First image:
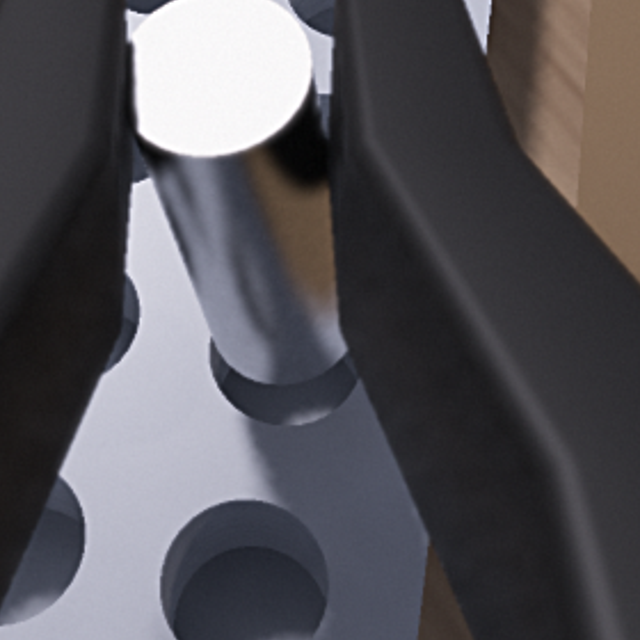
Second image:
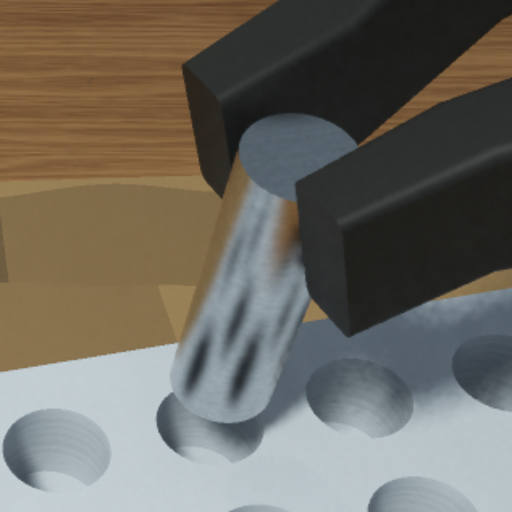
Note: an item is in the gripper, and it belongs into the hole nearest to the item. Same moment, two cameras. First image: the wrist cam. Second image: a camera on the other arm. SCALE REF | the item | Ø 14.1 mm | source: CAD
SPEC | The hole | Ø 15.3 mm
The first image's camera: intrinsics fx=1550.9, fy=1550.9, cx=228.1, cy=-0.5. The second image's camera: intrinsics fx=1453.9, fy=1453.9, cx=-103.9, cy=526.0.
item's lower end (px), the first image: (283, 312)
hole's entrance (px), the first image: (286, 350)
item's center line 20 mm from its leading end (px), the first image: (254, 211)
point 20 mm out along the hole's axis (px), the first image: (279, 258)
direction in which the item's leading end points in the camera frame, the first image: [0.15, 0.58, 0.80]
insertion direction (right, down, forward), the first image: [0.06, 0.59, 0.81]
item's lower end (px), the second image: (221, 381)
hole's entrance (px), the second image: (210, 423)
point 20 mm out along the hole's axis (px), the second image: (235, 324)
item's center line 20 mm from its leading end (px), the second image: (255, 284)
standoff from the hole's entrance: 8.9 mm
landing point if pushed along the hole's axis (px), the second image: (210, 423)
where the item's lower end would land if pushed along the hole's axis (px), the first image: (286, 351)
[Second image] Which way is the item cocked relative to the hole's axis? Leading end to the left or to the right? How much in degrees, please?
3° left
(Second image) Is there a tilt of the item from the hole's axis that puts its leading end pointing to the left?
yes
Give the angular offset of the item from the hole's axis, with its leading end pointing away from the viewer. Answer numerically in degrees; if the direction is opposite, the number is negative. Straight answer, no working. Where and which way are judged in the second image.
4
